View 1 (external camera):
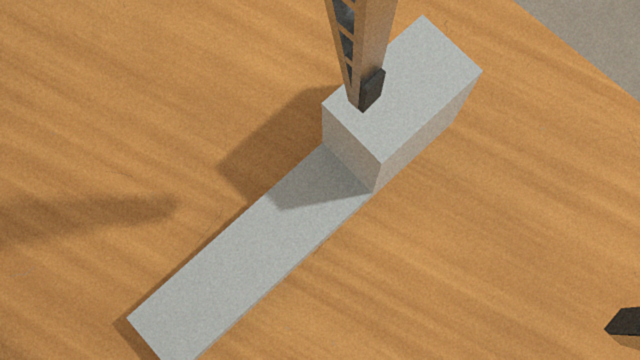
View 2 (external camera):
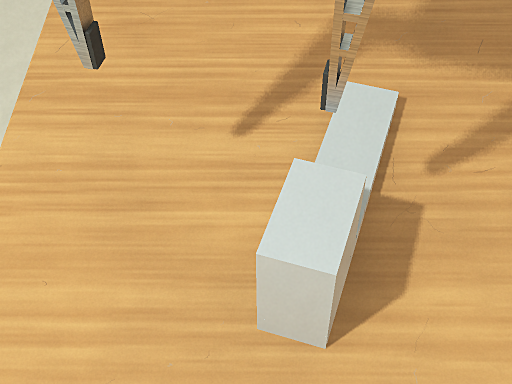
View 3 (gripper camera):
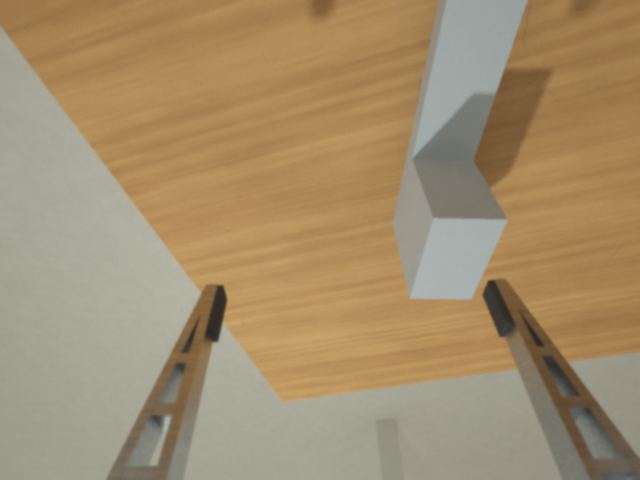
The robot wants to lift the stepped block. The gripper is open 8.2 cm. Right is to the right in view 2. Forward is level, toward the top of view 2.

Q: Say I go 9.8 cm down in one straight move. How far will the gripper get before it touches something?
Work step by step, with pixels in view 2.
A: Path of the gripper's tip: [208, 83] to [222, 243]
Height above the table: 8.5 cm to -1.3 cm
After 3.3 cm, a finger hits the stepped block at [318, 163].
Answer: About 3.3 cm
